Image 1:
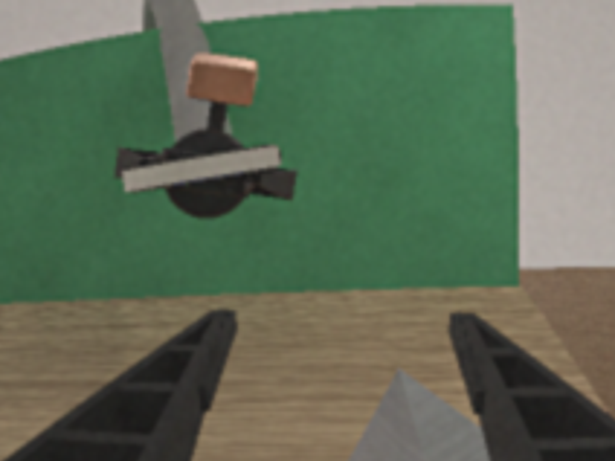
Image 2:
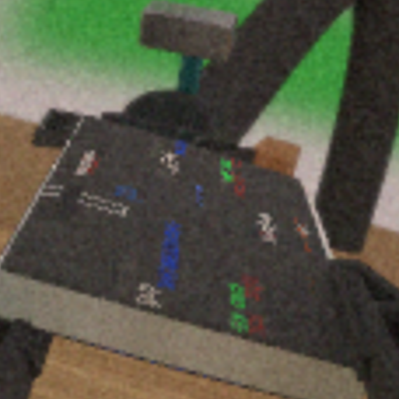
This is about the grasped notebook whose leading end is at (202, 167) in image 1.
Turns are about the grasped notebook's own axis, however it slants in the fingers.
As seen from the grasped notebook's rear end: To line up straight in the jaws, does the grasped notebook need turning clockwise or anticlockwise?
anticlockwise
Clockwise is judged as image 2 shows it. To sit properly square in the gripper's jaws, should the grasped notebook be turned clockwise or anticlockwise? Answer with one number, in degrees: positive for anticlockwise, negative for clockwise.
17
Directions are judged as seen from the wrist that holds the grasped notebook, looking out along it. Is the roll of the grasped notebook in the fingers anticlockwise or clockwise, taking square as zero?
clockwise
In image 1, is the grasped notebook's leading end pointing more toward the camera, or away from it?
toward
